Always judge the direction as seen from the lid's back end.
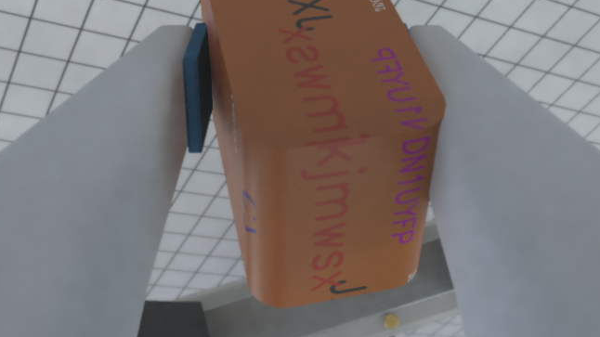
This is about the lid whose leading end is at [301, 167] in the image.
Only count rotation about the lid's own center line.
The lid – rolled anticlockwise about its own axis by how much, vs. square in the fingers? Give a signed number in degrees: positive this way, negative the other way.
12.7
